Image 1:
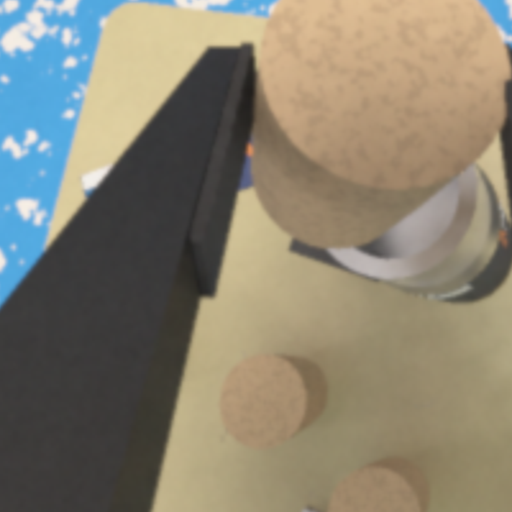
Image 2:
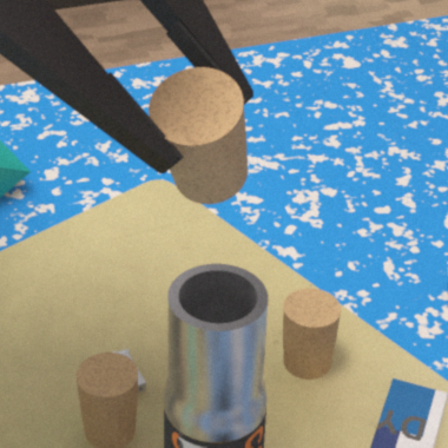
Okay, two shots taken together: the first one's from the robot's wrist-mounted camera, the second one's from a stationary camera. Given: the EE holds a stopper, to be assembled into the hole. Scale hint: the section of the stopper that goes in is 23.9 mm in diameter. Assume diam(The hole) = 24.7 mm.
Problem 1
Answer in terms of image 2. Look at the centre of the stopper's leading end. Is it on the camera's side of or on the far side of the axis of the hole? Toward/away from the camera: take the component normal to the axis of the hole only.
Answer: far side

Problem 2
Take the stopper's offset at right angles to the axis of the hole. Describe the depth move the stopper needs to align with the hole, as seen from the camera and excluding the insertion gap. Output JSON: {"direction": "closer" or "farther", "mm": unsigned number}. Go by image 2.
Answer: {"direction": "closer", "mm": 2}

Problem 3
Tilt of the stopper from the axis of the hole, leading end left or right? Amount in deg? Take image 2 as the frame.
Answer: right, 7.2 deg

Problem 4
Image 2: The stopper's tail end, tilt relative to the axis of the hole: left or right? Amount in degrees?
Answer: left, 7.2 deg

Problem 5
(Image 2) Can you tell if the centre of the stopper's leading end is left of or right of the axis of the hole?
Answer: left

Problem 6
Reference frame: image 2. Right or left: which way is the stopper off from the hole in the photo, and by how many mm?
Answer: Left, 3 mm

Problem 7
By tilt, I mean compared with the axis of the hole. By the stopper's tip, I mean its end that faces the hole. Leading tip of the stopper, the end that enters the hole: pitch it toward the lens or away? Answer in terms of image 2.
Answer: Toward the lens

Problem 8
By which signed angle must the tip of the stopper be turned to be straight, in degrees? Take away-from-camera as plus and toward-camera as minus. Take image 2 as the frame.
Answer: -22.8°

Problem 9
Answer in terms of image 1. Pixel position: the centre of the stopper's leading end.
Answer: (334, 167)

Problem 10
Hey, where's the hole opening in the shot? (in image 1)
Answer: (391, 190)

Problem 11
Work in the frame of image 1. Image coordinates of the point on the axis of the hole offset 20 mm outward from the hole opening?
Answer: (369, 172)

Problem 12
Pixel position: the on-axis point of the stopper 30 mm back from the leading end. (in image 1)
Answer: (382, 78)

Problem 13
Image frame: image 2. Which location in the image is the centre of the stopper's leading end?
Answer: (210, 172)

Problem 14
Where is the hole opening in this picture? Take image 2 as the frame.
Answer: (217, 296)

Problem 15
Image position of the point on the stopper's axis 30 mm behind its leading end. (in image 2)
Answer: (197, 113)

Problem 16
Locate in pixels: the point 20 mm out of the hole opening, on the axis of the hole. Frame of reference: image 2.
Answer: (219, 246)

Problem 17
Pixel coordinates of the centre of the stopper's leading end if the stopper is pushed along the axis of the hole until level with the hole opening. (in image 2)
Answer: (208, 291)

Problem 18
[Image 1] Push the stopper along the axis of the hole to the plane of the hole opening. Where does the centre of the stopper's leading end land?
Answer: (393, 209)

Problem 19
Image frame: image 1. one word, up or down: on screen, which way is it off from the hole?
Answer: down

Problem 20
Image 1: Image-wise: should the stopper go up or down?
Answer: Up
